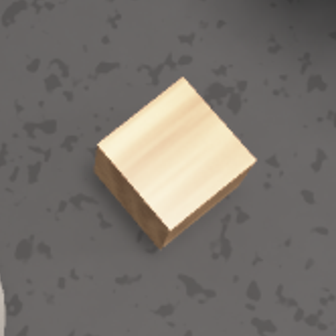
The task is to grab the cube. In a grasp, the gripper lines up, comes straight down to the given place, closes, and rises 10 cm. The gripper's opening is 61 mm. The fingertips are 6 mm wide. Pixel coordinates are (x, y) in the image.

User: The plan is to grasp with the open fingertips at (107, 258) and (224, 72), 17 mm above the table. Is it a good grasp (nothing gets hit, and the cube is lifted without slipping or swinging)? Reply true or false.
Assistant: true
